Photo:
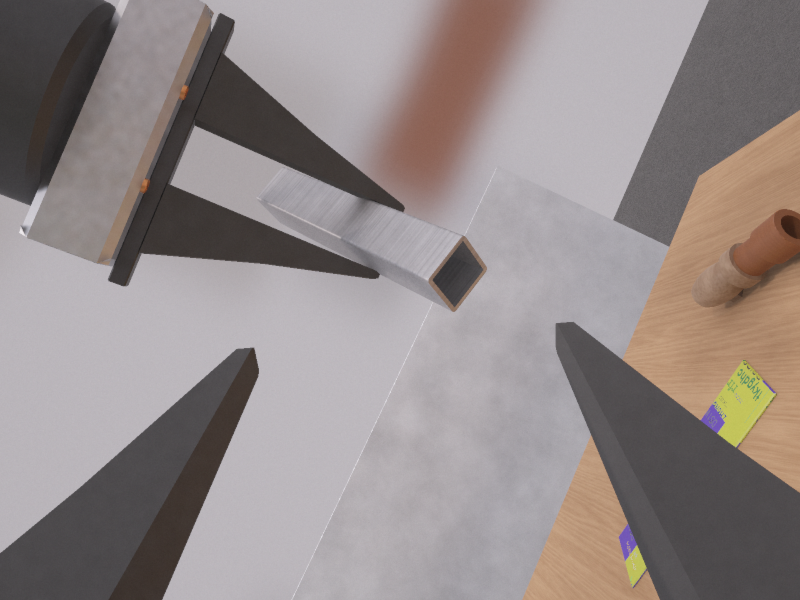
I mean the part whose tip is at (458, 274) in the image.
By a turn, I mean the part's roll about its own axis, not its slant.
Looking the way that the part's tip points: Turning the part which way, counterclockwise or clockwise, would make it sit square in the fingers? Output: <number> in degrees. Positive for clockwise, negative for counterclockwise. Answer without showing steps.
+16

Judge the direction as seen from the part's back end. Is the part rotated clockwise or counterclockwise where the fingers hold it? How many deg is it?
counterclockwise, 16 degrees

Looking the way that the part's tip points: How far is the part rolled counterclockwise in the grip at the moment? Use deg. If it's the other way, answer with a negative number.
+16
